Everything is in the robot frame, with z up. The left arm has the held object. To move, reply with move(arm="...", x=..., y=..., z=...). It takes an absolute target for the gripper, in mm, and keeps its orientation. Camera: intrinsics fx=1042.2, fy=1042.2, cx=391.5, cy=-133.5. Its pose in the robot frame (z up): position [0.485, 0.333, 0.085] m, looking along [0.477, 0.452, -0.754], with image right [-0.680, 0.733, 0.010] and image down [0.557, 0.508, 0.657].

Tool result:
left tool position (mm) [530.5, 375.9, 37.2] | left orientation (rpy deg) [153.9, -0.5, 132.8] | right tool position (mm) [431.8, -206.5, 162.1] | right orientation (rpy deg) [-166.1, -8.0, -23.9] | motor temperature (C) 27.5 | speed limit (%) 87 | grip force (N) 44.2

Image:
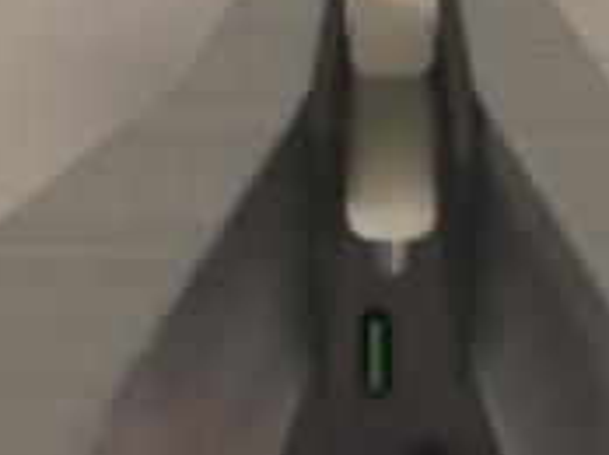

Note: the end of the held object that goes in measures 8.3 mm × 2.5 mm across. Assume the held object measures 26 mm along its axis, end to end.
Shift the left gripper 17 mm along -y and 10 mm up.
move(arm="left", x=530.5, y=358.9, z=47.2)

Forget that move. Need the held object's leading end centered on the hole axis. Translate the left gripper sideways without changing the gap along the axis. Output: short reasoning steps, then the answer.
Now at [530.5, 375.9, 37.2]
Move by [0.1, -0.1, -0.1]
x: 530.5 + 0.1 = 530.6
y: 375.9 - 0.1 = 375.8
z: 37.2 - 0.1 = 37.1
Answer: move(arm="left", x=530.6, y=375.8, z=37.1)
